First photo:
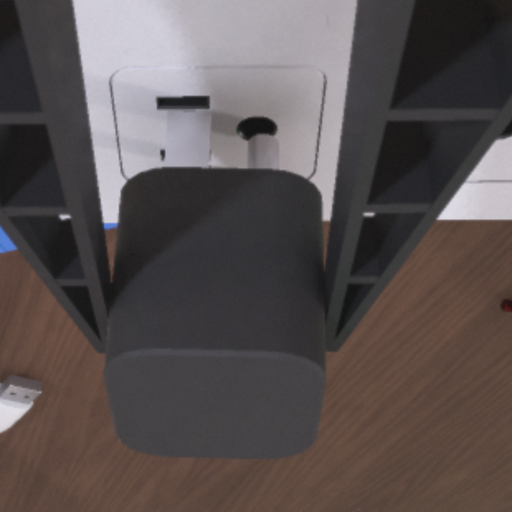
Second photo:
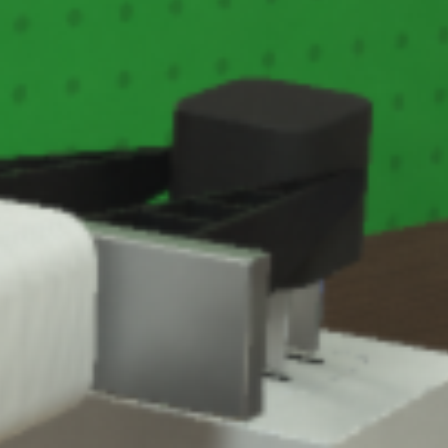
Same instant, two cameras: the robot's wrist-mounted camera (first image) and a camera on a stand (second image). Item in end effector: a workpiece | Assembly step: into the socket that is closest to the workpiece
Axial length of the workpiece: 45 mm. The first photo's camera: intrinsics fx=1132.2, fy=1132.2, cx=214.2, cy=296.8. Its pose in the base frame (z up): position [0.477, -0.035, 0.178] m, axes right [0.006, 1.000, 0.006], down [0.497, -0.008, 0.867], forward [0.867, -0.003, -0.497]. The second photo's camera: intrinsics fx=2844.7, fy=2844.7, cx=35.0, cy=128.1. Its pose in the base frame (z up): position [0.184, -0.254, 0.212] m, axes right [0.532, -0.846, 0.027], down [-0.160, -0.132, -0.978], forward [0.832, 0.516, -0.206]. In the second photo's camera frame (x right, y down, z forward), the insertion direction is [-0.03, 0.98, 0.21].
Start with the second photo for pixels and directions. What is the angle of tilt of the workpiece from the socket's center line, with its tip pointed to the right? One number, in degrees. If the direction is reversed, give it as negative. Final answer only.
-1

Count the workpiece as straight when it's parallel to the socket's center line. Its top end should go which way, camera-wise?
Away from the camera.

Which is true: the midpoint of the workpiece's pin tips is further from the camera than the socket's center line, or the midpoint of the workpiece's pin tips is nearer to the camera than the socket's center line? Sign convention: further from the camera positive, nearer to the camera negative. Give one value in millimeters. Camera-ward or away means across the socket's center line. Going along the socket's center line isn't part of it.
1

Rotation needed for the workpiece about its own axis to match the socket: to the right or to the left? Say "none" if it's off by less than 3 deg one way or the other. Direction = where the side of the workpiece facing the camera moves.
none

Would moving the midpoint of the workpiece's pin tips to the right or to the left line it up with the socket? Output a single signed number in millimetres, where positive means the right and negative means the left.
0

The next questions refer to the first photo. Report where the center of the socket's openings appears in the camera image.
(218, 129)

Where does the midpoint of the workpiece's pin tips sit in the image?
(224, 140)

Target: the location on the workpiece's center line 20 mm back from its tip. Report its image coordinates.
(220, 250)

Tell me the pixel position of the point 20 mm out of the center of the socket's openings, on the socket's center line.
(219, 240)

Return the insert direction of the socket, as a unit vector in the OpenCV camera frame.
[-0.01, -0.87, 0.50]

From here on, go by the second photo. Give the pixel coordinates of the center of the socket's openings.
(260, 362)

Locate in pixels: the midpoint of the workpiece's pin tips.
(257, 351)

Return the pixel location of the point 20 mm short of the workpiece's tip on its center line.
(265, 242)

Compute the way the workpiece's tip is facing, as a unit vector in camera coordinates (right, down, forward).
[-0.05, 0.97, 0.25]

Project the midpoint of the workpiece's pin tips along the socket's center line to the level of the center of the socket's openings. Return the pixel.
(257, 359)

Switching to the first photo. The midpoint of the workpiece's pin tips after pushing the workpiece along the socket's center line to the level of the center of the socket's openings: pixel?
(224, 133)
